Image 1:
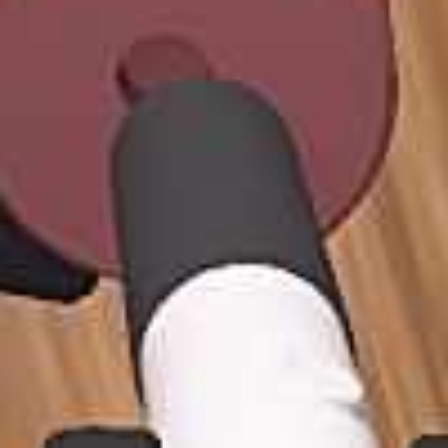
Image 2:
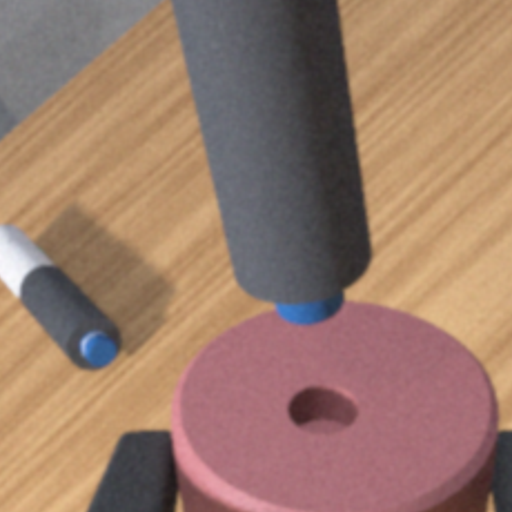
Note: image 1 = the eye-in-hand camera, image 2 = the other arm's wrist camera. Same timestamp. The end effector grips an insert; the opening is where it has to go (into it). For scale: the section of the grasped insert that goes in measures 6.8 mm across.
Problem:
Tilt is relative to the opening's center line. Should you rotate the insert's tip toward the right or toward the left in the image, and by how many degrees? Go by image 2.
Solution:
Toward the left, 8°
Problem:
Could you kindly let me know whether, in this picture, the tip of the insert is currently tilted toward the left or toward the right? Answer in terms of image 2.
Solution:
The tip is tilted toward the right.
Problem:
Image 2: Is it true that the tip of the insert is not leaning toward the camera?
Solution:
No
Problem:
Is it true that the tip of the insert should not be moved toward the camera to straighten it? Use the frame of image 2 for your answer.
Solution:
Yes
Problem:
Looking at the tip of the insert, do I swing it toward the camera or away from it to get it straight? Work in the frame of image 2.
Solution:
Away
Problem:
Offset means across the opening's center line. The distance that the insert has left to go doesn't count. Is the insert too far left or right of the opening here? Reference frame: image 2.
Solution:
left
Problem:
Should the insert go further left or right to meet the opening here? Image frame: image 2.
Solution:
right
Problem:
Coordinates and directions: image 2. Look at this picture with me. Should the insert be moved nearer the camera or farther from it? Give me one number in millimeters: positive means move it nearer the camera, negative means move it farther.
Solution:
+2.4 mm
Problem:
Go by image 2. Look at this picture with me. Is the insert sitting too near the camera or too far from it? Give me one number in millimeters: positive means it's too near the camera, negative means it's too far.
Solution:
-2.4 mm
